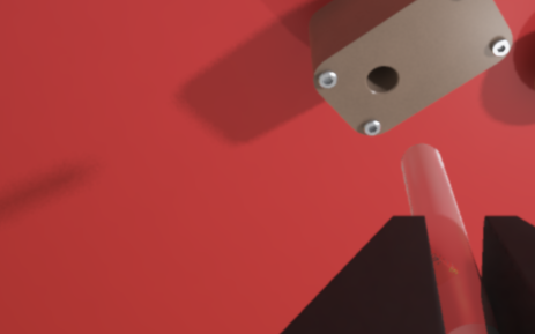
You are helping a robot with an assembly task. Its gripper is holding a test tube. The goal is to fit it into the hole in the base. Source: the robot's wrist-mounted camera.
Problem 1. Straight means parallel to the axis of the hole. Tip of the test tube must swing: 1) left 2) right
1
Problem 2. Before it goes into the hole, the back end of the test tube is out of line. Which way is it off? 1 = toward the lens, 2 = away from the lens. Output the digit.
1
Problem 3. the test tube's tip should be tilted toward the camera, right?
yes
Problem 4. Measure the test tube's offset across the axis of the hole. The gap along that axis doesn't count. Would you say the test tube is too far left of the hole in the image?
No
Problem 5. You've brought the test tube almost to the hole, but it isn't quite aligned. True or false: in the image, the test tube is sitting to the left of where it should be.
False
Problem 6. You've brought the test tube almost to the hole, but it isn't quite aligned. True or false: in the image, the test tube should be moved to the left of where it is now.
True
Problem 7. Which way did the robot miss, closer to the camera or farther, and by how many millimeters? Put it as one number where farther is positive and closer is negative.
-5.4 mm
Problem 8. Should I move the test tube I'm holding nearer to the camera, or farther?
I should move it farther.
